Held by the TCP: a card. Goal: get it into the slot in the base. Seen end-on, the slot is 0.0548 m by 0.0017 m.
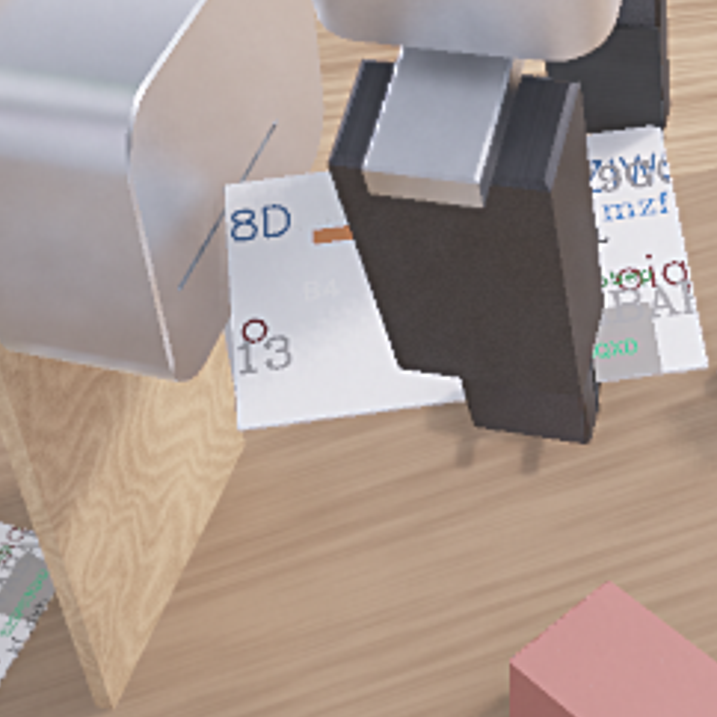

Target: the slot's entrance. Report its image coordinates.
[230, 201]
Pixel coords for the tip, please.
[230, 303]
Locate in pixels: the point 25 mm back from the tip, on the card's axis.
[361, 286]
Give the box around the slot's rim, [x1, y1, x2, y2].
[179, 120, 275, 291]
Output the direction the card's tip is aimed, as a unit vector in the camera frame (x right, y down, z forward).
[-0.99, 0.13, 0.03]
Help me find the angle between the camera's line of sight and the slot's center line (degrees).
69
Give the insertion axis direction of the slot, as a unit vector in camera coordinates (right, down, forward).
[-0.96, -0.18, 0.20]
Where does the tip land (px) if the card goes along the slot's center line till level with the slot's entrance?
[177, 294]
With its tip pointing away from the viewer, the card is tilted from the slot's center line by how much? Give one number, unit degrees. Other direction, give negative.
-12
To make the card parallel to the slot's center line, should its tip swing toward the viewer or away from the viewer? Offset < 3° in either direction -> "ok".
Away
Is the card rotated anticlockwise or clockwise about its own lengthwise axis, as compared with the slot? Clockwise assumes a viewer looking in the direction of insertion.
Anticlockwise
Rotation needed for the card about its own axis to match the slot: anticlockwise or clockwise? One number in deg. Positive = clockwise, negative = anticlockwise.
17
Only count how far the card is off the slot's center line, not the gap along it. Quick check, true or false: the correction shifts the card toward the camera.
False
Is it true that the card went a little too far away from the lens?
No
